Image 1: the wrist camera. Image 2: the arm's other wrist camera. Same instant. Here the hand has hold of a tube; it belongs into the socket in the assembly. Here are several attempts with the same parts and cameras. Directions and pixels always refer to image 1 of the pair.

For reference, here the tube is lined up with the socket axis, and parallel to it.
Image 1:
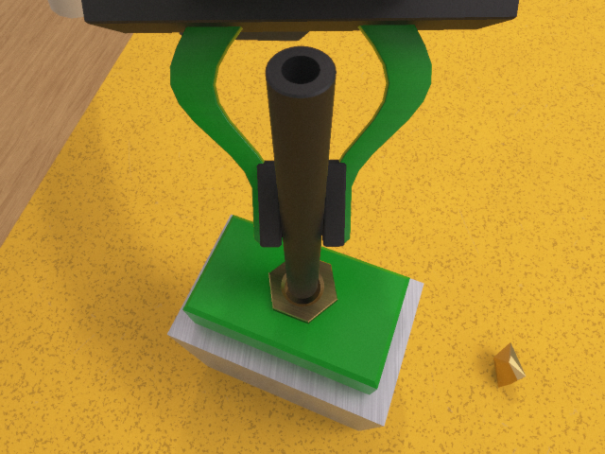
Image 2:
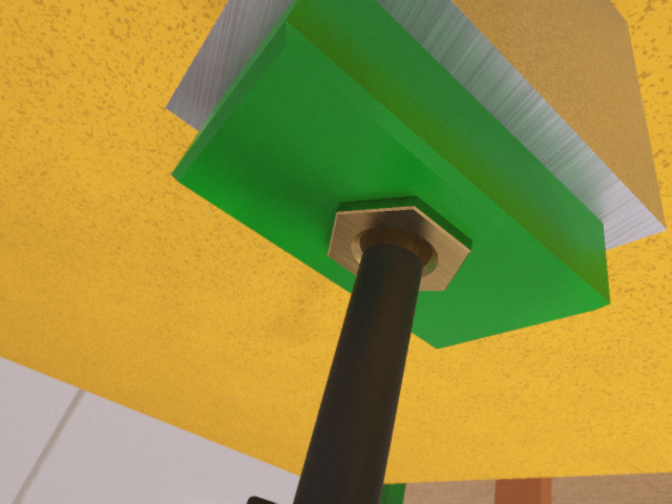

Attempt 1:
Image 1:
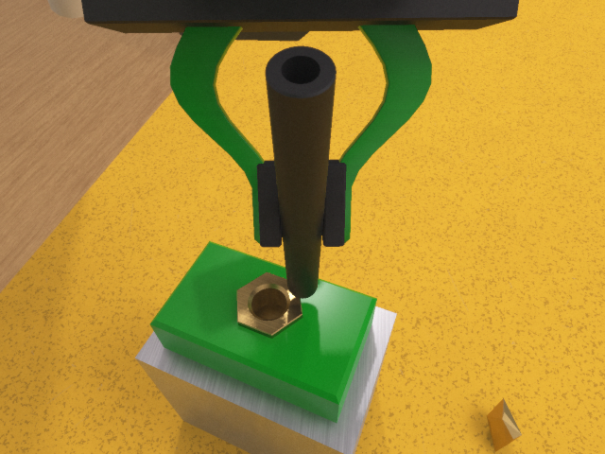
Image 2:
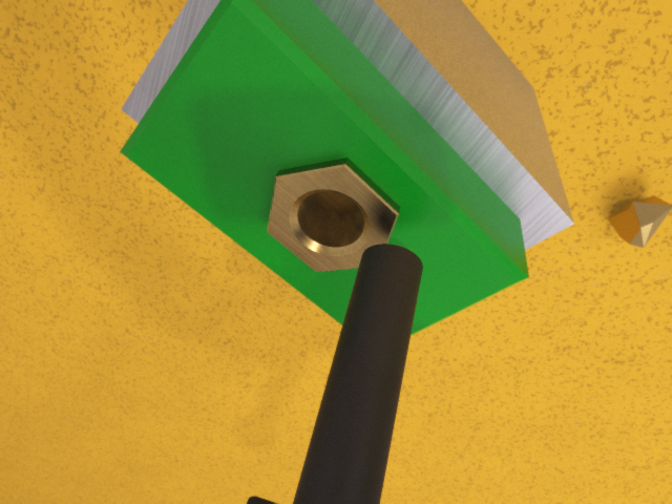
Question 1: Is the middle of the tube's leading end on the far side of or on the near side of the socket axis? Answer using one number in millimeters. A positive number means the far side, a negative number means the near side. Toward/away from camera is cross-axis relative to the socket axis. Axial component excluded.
+2
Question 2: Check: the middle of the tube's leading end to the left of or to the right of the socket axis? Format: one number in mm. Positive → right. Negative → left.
+15
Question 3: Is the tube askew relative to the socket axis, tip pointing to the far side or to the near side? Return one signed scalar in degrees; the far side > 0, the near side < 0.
+13.9

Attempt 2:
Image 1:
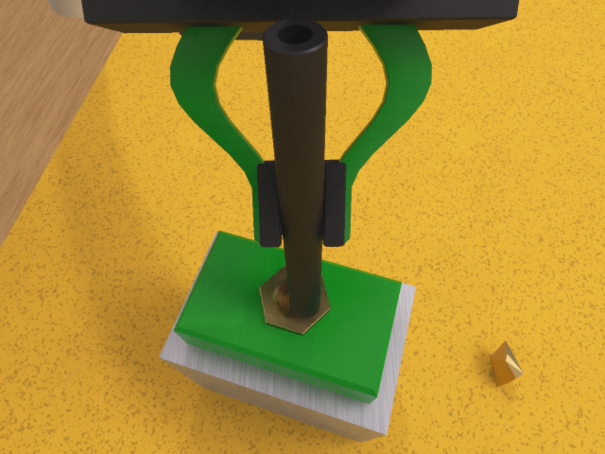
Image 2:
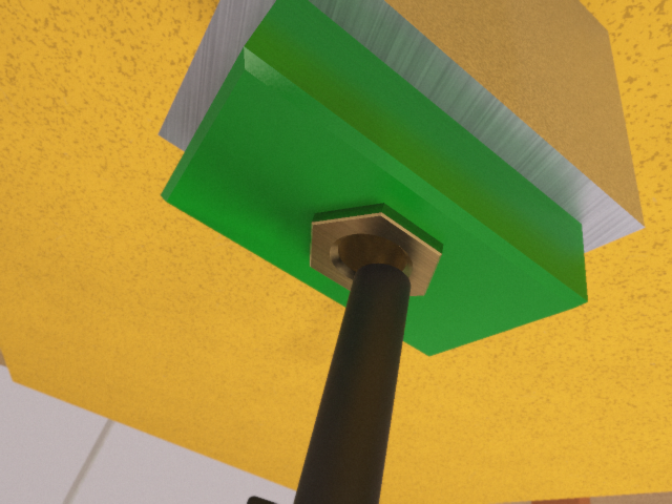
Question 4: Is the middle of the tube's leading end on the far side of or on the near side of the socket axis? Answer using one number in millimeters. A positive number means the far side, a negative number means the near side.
-4
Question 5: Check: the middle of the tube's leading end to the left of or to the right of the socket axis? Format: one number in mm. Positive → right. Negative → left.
+4
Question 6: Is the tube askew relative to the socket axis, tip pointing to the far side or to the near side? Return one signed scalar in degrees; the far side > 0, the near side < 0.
-8.0

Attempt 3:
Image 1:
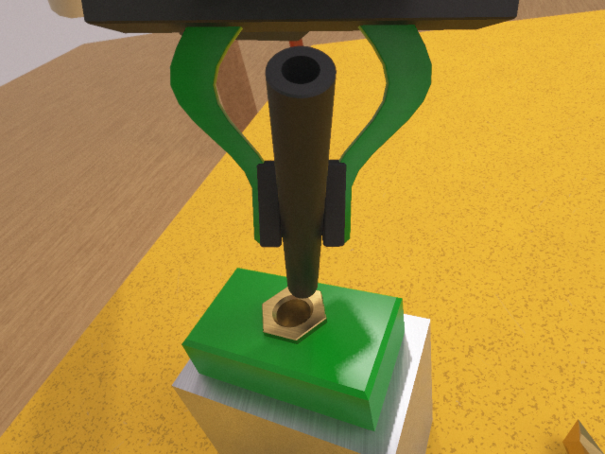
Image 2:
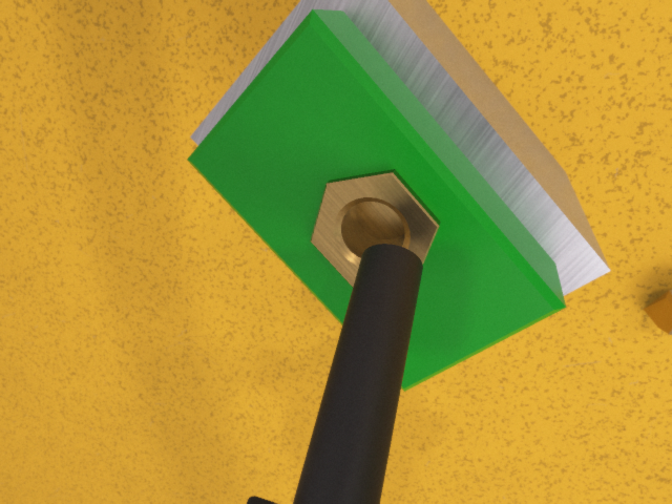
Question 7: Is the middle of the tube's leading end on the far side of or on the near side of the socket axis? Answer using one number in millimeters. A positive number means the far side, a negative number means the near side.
+1
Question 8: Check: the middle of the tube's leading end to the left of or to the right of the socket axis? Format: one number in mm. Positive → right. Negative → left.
+7
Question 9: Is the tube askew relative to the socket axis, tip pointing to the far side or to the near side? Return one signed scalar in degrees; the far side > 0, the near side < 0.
+26.9

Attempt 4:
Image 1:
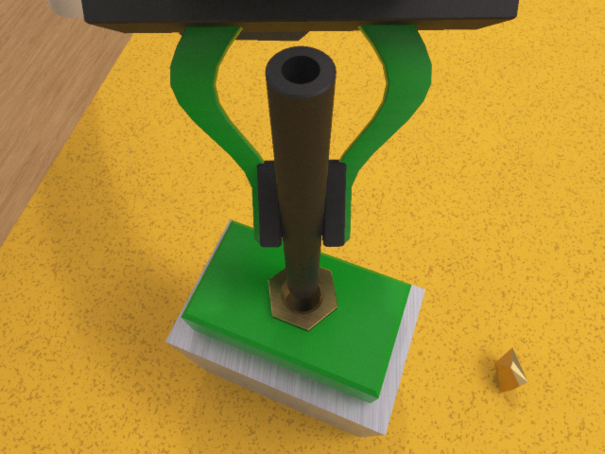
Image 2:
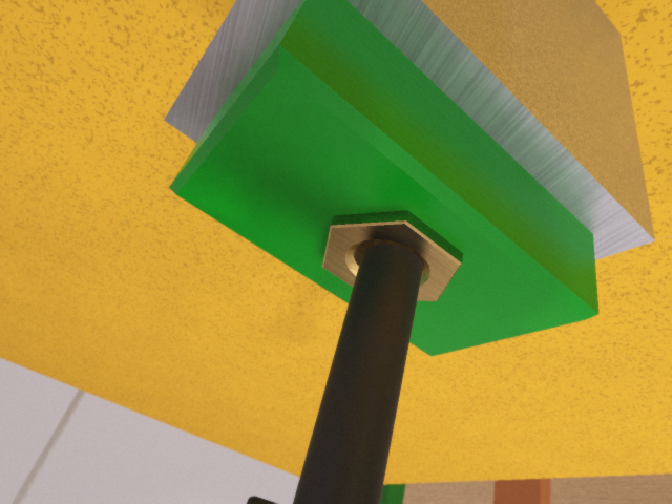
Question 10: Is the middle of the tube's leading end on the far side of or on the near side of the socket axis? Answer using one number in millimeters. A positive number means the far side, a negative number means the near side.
+3
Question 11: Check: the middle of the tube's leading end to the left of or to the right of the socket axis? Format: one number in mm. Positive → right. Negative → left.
0
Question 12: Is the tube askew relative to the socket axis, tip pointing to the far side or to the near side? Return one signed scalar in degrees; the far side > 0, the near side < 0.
0.0
